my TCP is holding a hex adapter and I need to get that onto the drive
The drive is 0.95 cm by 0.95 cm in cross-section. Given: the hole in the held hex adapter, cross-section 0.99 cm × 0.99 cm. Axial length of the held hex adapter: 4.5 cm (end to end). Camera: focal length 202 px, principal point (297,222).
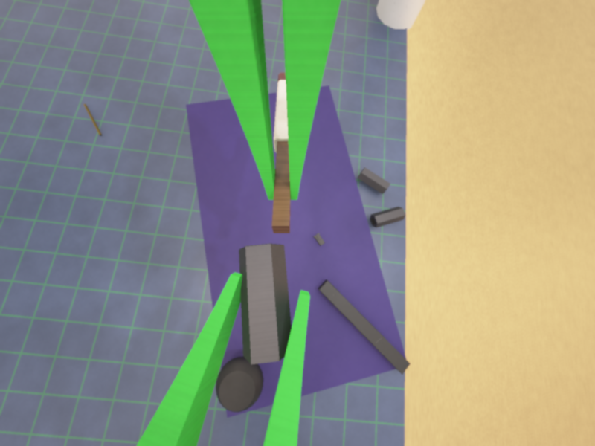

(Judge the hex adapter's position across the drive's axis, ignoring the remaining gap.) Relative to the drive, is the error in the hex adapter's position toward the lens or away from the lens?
Toward the lens
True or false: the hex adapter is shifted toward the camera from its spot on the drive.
True
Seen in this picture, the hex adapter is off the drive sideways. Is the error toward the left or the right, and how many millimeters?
Toward the left, 9.3 mm
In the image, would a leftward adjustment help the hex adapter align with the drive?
No
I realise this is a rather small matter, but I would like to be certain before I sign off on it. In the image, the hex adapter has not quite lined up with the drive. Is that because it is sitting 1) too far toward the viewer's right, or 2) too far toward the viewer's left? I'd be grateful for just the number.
2
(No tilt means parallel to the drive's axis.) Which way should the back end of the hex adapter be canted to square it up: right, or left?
It should be canted left.
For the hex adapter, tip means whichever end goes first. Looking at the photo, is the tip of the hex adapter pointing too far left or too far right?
It's pointing too far left.
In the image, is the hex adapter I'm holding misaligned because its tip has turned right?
No
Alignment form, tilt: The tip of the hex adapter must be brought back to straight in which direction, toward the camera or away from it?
The tip must be brought back 13.3° away from the camera.
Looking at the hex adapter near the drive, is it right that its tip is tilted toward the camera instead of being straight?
Yes
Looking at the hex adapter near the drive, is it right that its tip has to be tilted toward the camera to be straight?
No
